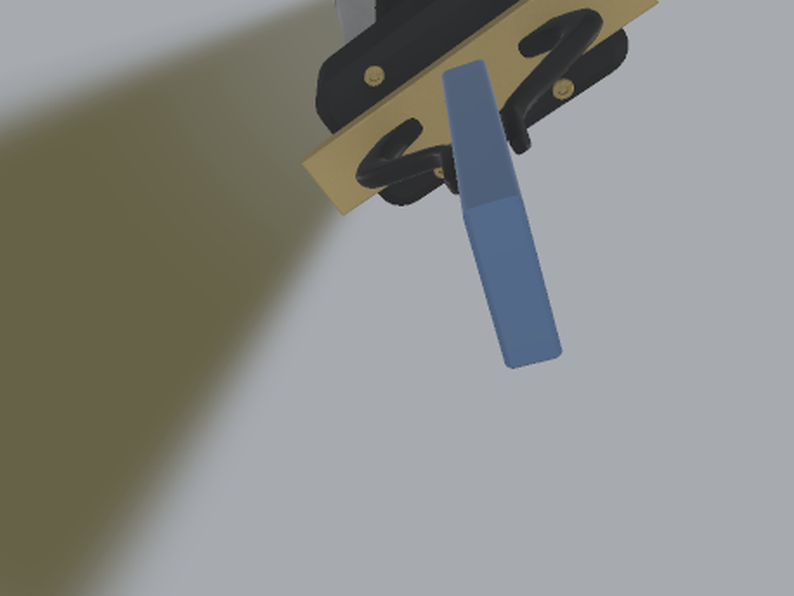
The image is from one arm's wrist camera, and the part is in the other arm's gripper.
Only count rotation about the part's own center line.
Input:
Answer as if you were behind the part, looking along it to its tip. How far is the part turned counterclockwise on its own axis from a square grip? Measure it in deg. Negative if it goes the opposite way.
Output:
18

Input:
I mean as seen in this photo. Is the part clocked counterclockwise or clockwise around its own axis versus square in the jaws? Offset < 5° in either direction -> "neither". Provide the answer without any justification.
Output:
clockwise

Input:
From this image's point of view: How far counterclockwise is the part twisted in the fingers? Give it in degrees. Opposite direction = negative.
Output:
-18
